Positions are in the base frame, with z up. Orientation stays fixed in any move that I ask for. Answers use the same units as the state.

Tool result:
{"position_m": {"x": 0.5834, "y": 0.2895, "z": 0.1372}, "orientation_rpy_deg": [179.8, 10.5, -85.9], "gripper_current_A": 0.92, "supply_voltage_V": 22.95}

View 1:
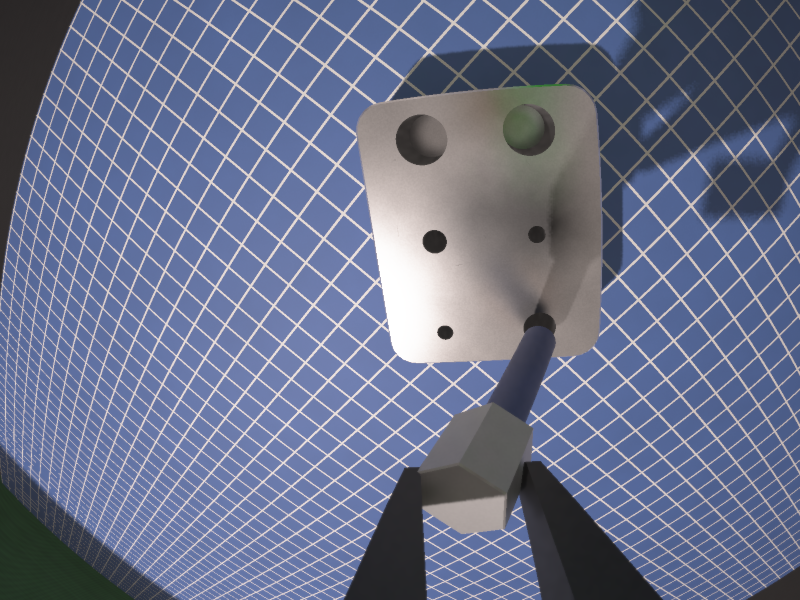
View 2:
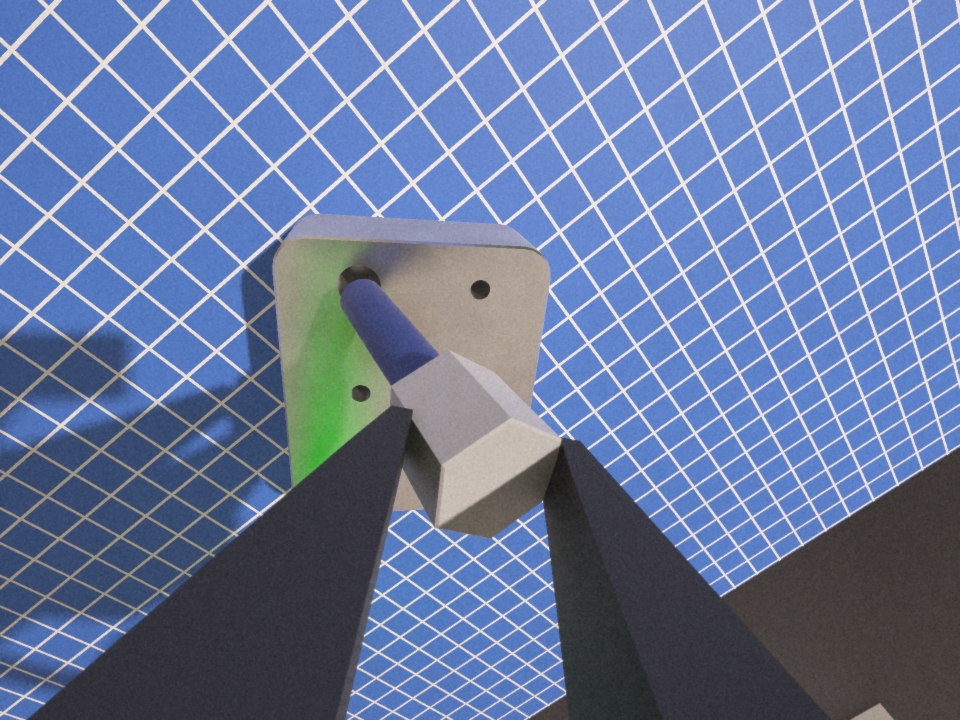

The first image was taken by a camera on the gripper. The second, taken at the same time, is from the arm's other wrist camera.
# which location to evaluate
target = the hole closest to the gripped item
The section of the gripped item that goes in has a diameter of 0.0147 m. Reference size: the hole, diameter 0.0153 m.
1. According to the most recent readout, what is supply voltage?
22.95 V

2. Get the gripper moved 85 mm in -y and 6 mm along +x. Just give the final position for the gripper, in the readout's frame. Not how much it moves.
{"x": 0.5894, "y": 0.2045, "z": 0.1372}
